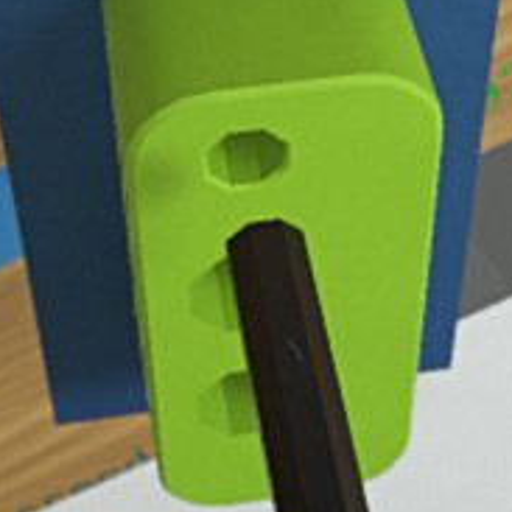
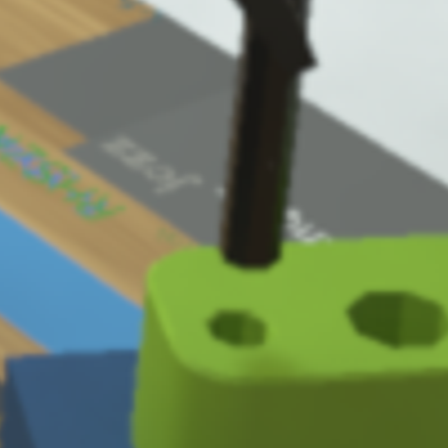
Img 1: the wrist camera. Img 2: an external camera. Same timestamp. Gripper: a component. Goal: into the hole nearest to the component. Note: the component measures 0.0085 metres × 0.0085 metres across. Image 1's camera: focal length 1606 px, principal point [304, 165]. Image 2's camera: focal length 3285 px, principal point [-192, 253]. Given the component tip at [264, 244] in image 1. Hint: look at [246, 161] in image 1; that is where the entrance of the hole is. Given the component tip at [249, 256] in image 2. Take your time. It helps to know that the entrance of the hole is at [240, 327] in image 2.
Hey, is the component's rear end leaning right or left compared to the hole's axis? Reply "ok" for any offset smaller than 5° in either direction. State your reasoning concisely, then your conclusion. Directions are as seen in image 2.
Tip at [249, 256]
30 mm back along its center line: [269, 73]
If it were straight, that would be at [270, 73]
The difference has a component of 0.7 px left
At about 7.28 px/mm, that's 0.7 / 7.28 = 0.1 mm
Its rear end leans asin(0.1 / 30) = 0° that way
Final answer: ok
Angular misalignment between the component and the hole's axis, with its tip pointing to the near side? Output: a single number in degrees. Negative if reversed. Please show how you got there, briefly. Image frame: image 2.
If it were straight, the component would be seen about 58° from end-on
It's seen about 58° from end-on
Its rear end leans 58 - 58 = 0°
Final answer: 0
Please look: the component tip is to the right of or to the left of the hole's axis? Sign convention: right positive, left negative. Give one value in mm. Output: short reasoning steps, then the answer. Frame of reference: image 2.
Tip at [249, 256], hole at [240, 327]
Gap along the axis ≈ 12.3 mm
Pushed straight in, it lands at [241, 327]
Its miss has a component of 0.8 px right
Scale that way ≈ 6.94 px/mm
Offset = 0.8 / 6.94 = 0.1 mm
Final answer: +0.1
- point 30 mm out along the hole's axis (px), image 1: [292, 376]
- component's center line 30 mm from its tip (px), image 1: [314, 480]
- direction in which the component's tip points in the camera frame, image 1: [-0.18, -0.72, 0.67]
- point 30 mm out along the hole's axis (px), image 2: [260, 150]
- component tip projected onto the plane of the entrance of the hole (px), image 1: [246, 162]
